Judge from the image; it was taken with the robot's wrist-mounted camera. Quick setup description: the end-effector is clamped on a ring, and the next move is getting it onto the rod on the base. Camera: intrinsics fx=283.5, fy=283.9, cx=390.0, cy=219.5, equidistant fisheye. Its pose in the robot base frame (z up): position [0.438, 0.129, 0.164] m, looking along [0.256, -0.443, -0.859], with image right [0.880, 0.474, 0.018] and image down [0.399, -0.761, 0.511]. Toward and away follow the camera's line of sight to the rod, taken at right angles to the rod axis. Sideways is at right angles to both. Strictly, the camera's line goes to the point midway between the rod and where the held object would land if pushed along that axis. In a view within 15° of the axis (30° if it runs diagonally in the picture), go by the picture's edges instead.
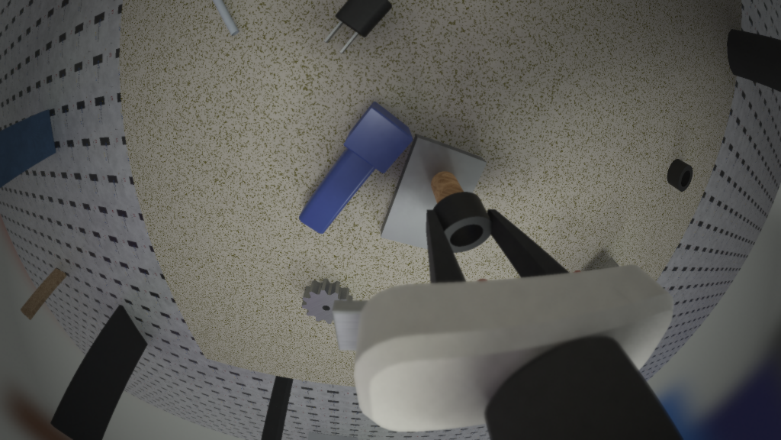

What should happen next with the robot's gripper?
Swing the ring's tail end 20° towards the camera, pivoting on its leading end. Then guide it straight on.
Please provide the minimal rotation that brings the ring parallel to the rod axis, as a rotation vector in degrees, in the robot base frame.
[-12, -16, 0]
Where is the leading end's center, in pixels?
x=456, y=210
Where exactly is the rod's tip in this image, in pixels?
x=452, y=201
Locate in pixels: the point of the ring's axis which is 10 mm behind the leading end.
x=461, y=223
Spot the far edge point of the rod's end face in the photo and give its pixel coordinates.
x=457, y=213
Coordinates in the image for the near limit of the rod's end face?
x=446, y=189
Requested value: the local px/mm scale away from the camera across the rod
1.4
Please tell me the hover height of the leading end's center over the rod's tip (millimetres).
12
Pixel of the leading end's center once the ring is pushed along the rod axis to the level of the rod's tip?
x=452, y=201
